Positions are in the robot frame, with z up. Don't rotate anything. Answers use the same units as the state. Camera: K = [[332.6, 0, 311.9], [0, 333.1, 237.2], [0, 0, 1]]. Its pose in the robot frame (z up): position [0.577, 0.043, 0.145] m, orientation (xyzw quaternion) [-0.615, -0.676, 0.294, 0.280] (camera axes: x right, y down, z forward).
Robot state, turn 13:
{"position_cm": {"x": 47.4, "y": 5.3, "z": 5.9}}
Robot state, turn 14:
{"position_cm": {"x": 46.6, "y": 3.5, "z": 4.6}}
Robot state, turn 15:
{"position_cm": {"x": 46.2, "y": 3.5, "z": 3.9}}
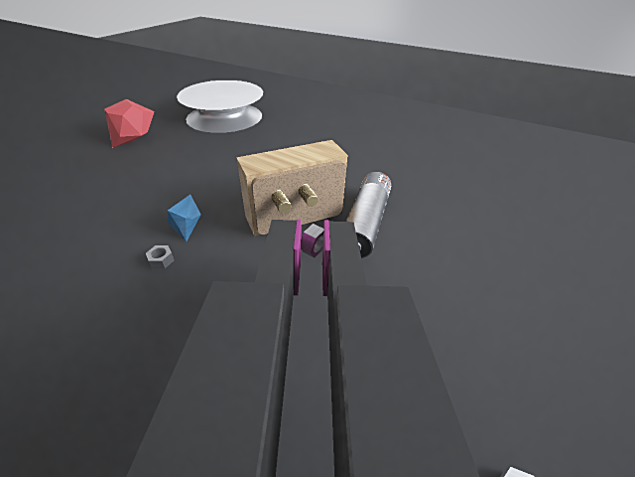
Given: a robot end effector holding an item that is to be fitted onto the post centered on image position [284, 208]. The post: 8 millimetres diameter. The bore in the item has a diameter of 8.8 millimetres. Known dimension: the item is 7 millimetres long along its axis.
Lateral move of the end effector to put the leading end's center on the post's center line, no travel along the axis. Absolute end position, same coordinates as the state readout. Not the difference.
{"x": 46.1, "y": 3.7, "z": 2.9}
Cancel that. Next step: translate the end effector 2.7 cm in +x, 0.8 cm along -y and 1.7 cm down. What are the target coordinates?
{"x": 48.9, "y": 2.7, "z": 2.2}
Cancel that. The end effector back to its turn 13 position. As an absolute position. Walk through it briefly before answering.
Now at {"x": 46.2, "y": 3.5, "z": 3.9}
Move by {"x": 1.2, "y": 1.8, "z": 2.0}
x: 46.2 + 1.2 = 47.4
y: 3.5 + 1.8 = 5.3
z: 3.9 + 2.0 = 5.9
So: {"x": 47.4, "y": 5.3, "z": 5.9}
